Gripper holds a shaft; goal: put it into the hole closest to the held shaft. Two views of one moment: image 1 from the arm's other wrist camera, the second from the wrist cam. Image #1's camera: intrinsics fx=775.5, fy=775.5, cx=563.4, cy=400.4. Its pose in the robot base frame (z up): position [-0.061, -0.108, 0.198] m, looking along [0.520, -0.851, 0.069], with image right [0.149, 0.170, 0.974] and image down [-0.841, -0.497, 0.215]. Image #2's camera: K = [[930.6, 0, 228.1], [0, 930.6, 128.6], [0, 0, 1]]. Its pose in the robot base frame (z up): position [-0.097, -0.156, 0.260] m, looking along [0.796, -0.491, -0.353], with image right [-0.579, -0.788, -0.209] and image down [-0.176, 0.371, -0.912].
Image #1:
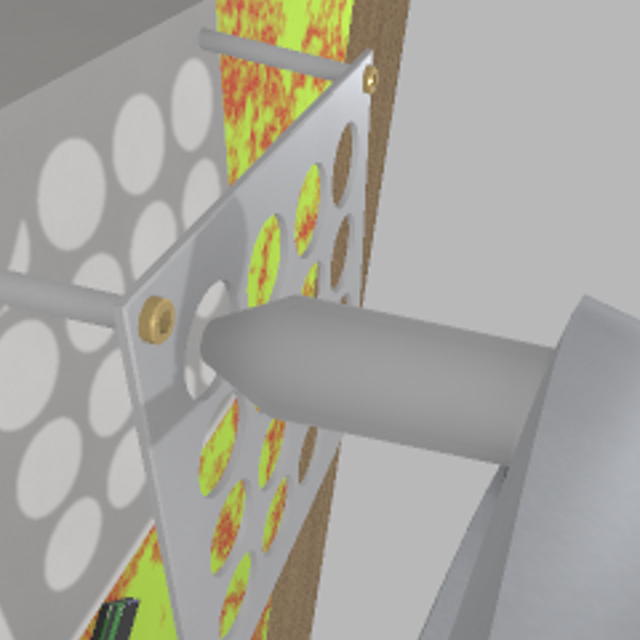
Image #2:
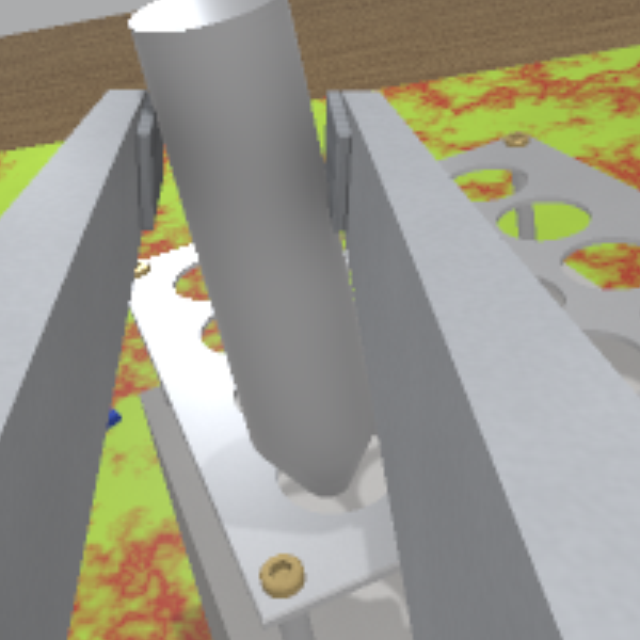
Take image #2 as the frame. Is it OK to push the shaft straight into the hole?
Not yet. Shift the shaft 2.1 mm right and 4.4 mm to the far side. Then slide it straight in.
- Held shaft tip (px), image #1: (211, 341)
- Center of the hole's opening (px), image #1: (214, 341)
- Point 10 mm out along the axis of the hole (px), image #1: (271, 353)
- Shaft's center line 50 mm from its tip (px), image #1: (502, 401)
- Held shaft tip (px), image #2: (328, 479)
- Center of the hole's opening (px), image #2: (338, 465)
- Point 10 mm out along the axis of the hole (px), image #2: (328, 419)
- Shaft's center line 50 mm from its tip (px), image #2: (263, 225)
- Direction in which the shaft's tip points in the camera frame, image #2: [0.23, 0.90, 0.38]
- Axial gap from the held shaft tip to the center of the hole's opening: 1.4 mm
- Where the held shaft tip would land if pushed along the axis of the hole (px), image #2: (330, 486)
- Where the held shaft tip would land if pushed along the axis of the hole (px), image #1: (203, 339)

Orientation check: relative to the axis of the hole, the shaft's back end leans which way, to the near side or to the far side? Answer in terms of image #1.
Near side

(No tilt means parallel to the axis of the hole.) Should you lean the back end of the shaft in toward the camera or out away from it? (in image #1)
away
